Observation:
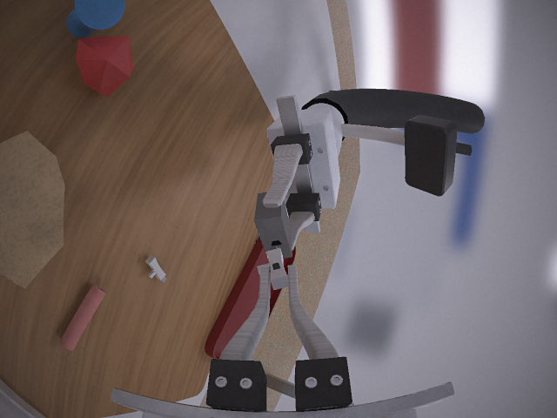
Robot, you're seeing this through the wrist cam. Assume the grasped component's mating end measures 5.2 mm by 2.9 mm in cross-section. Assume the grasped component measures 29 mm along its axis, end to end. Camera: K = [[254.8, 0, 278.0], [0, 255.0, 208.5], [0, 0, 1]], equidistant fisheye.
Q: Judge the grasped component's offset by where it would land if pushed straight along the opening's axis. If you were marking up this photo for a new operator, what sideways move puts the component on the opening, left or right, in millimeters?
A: Right, 1.5 mm

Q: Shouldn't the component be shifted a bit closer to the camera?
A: No

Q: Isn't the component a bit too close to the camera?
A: Yes

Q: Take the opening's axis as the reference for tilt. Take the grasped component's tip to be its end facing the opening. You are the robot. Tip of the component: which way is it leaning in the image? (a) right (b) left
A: b

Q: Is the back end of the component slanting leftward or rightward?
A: It slants rightward.

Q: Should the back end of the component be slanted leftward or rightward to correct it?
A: It should be slanted leftward.

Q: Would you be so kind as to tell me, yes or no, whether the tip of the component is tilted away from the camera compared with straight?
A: Yes

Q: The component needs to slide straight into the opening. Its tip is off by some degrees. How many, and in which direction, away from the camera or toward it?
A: 11 degrees, away from the camera.
